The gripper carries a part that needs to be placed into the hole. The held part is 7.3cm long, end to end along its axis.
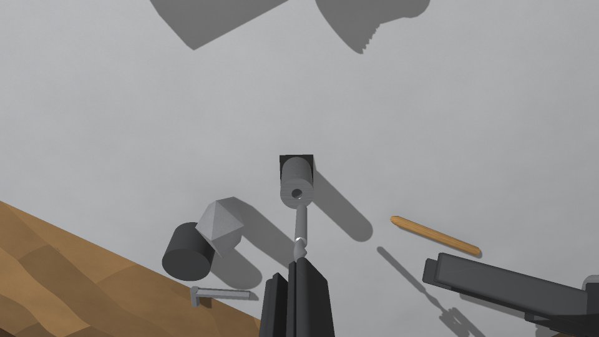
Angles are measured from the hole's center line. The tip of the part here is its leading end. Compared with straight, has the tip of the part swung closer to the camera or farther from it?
farther

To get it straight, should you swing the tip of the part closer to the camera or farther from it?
closer

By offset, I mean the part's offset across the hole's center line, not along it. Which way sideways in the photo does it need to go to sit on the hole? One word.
left

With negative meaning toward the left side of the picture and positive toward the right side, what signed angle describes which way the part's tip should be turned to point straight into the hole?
-2.1°

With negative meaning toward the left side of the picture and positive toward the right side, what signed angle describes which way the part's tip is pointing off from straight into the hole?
+2.1°

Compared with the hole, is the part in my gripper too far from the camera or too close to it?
It's too far from the camera.

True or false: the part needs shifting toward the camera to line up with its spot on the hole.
True
